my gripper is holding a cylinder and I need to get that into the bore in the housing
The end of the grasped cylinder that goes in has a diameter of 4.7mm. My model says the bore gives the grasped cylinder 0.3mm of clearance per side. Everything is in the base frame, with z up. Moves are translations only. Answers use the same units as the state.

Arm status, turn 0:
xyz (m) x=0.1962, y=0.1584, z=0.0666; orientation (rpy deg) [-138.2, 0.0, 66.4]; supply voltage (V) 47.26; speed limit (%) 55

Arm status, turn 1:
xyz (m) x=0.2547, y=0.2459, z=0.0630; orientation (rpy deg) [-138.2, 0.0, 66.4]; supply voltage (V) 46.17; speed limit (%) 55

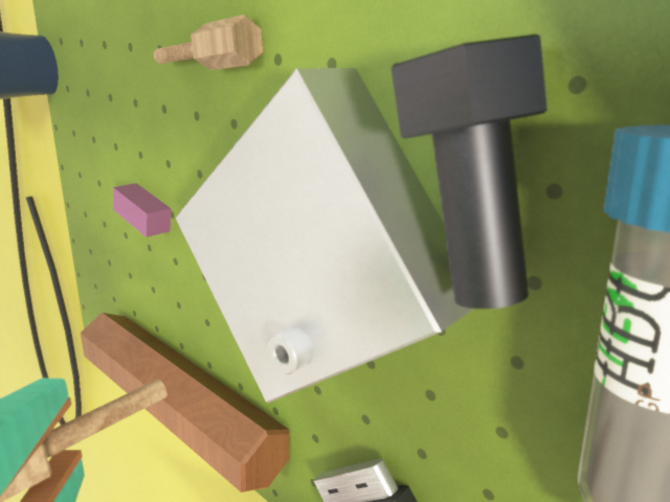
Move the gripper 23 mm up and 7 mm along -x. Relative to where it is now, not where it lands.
x=-0.0070, y=0.0000, z=0.0230
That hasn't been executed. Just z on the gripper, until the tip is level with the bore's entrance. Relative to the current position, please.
x=0.0000, y=0.0000, z=-0.0280
